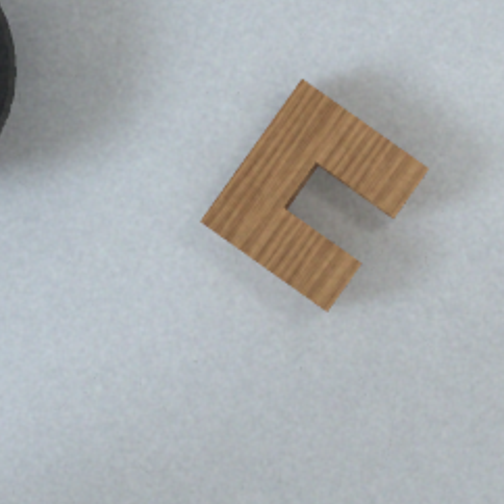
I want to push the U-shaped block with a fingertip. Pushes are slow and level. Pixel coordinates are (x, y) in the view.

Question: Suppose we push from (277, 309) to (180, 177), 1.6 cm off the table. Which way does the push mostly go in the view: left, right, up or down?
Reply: up

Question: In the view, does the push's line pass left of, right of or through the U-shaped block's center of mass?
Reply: Left of it

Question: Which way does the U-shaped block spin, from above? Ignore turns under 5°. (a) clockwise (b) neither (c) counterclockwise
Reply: a
